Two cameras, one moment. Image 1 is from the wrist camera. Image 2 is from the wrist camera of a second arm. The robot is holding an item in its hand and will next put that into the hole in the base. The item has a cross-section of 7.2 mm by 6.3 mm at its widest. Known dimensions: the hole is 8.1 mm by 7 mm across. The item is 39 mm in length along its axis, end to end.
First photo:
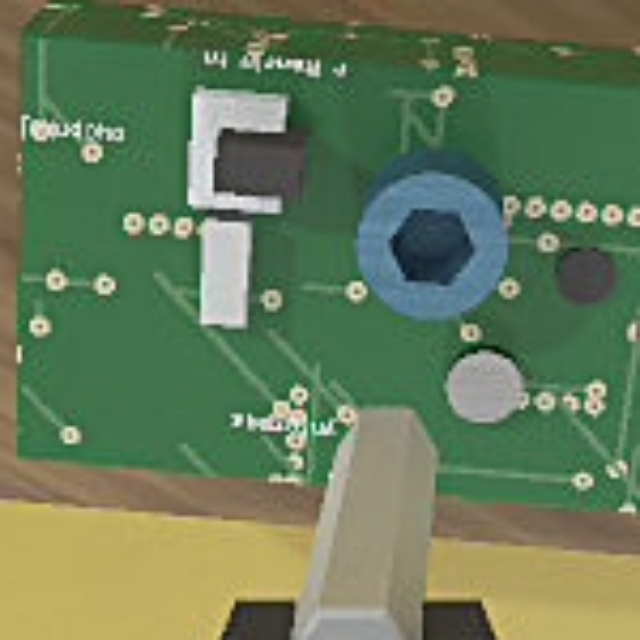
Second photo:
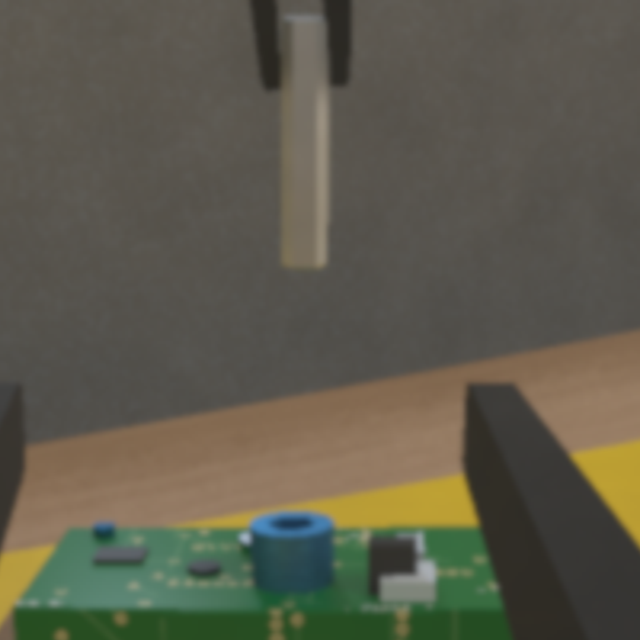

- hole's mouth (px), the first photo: [432, 247]
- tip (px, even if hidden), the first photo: [387, 448]
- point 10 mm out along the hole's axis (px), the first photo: [431, 281]
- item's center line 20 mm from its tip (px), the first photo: [371, 544]
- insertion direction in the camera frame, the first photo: [0.04, -0.42, 0.91]
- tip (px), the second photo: [304, 265]
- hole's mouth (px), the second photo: [291, 523]
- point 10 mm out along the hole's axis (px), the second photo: [290, 463]
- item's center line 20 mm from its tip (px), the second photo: [304, 139]
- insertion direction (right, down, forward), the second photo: [0.03, 0.99, 0.16]
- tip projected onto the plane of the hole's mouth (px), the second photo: [310, 518]
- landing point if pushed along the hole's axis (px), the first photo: [398, 270]

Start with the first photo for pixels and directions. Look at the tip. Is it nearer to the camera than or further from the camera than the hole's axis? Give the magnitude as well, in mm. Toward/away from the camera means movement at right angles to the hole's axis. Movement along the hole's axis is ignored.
2.3 mm further

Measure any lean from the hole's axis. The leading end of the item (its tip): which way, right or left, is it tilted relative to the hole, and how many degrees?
Right, 1.7°

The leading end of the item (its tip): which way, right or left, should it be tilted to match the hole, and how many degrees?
Left, 1.7°

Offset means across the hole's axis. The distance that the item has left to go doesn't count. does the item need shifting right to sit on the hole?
yes

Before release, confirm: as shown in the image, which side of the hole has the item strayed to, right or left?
Left

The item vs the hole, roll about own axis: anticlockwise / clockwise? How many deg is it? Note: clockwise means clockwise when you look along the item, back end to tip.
4.6° anticlockwise

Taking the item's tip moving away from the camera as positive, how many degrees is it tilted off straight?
5.8°

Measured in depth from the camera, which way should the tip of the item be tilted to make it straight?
Toward the camera
